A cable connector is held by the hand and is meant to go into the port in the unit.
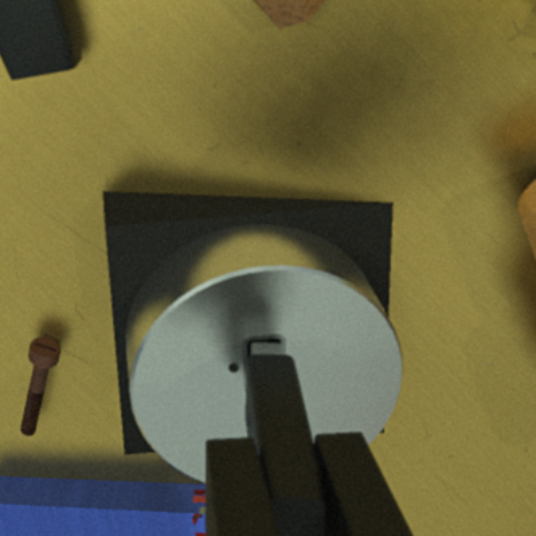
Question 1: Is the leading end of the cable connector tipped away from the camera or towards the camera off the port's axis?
away
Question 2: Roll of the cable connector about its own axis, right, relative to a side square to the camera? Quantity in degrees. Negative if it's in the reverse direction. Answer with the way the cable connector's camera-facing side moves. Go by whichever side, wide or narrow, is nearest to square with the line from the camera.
10
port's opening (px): (264, 364)
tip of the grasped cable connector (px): (265, 367)
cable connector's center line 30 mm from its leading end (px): (286, 484)
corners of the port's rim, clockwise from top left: (246, 340), (281, 337), (281, 388), (248, 390)
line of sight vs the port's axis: 41 deg
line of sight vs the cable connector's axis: 36 deg
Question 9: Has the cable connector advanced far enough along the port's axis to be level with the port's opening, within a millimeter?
yes
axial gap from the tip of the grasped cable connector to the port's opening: 1 mm
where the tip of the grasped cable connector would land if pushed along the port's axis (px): (264, 364)
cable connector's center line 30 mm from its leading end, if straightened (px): (306, 495)
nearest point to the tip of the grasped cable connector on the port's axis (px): (265, 367)
